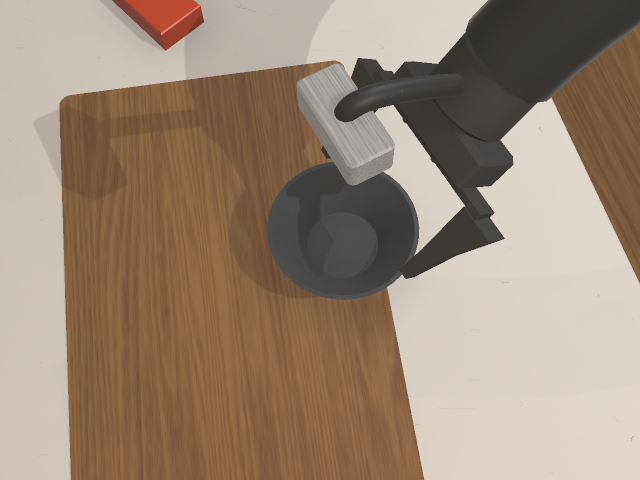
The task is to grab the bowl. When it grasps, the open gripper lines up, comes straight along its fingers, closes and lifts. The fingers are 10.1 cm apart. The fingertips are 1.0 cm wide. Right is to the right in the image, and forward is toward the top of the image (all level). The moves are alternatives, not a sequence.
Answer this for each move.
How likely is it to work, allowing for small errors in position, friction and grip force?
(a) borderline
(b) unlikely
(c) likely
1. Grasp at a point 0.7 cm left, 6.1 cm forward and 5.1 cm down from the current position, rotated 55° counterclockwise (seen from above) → b
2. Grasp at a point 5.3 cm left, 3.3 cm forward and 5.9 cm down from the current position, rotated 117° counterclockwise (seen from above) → b
